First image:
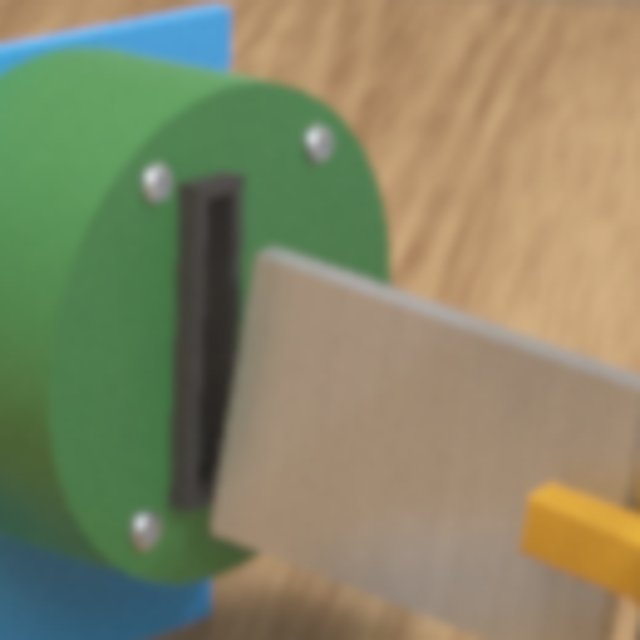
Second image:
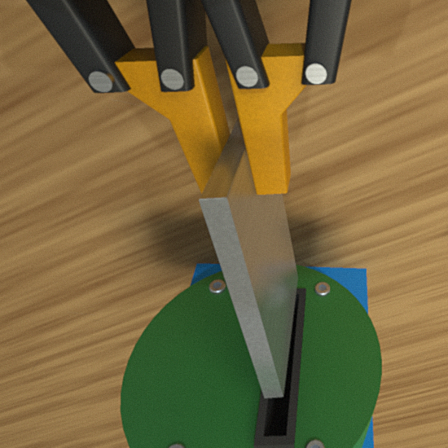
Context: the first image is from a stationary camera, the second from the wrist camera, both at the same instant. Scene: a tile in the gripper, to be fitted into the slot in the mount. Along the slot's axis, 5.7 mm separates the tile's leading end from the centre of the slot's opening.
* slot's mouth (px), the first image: (215, 343)
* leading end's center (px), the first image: (241, 389)
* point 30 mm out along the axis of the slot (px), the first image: (347, 377)
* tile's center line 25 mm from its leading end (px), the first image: (361, 434)
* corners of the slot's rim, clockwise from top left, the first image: (207, 198), (234, 191), (224, 486), (197, 496)
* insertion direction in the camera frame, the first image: [-0.85, -0.11, 0.52]
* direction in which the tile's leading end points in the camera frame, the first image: [-0.90, -0.25, 0.37]
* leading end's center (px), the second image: (283, 329)
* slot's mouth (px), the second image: (283, 356)
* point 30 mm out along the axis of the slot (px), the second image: (281, 312)
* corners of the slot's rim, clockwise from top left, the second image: (281, 293), (299, 293), (286, 435), (263, 436)
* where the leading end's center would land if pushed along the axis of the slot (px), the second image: (284, 337)
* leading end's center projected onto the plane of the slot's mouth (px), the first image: (216, 383)
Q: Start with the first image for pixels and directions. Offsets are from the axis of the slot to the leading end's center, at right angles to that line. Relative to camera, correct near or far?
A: Near
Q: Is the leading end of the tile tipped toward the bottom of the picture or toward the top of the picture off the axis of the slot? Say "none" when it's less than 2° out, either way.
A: up
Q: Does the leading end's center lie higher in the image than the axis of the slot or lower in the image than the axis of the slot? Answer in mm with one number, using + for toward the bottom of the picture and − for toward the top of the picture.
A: 6.6
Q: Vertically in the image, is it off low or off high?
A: Low
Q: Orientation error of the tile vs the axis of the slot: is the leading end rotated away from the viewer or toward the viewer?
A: toward
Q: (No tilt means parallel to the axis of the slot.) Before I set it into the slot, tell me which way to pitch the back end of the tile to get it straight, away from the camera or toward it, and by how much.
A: Toward the camera by 11°
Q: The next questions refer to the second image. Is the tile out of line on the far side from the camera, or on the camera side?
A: On the far side from the camera, 7.3 mm.
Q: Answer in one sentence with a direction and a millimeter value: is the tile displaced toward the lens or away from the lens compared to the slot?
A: It is displaced 7.3 mm away from the lens.
